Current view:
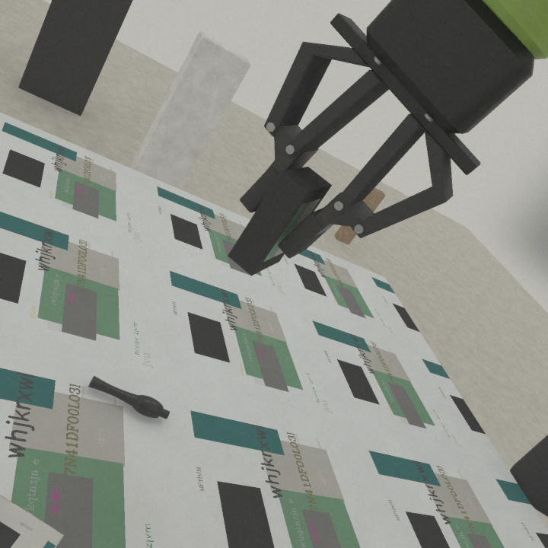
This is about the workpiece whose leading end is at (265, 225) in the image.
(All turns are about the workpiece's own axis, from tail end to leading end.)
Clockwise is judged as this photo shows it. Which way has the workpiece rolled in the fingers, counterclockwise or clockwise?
counterclockwise
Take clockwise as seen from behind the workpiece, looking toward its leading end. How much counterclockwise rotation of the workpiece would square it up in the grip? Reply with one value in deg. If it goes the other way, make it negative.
11
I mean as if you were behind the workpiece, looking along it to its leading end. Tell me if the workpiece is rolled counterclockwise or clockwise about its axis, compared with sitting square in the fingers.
clockwise
